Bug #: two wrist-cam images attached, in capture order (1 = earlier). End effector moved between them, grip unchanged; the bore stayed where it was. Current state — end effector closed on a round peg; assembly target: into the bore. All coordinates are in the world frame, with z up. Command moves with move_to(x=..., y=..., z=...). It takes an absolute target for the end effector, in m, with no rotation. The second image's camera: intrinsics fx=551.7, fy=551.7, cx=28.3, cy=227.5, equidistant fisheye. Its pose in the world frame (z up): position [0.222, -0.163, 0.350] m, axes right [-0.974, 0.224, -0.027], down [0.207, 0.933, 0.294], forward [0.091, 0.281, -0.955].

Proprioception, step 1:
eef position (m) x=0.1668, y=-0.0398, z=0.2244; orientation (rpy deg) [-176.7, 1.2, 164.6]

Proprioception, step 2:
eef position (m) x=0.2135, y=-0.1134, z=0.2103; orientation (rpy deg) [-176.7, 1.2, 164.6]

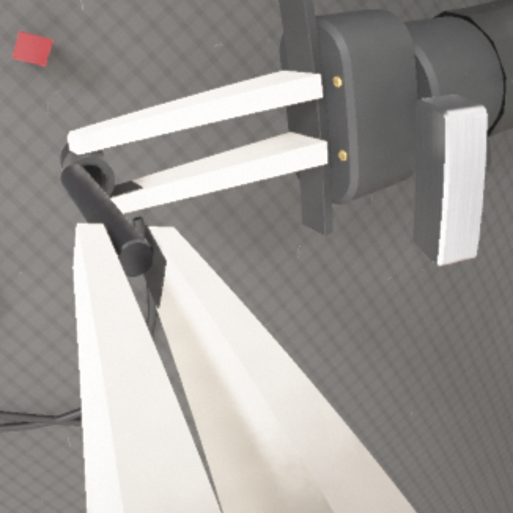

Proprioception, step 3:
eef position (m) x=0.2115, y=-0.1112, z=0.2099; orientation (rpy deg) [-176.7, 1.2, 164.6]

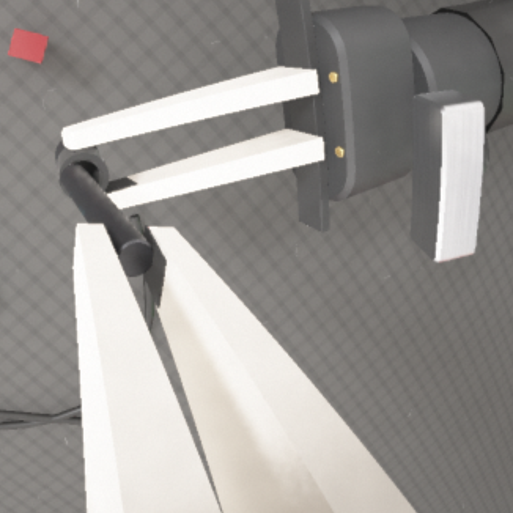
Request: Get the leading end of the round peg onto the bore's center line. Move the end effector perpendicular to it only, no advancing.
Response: move_to(x=0.2077, y=-0.1094, z=0.2098)
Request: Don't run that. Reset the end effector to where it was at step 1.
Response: move_to(x=0.1668, y=-0.0398, z=0.2244)
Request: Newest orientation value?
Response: [-176.7, 1.2, 164.6]
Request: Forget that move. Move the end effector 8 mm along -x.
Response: move_to(x=0.2035, y=-0.1112, z=0.2099)
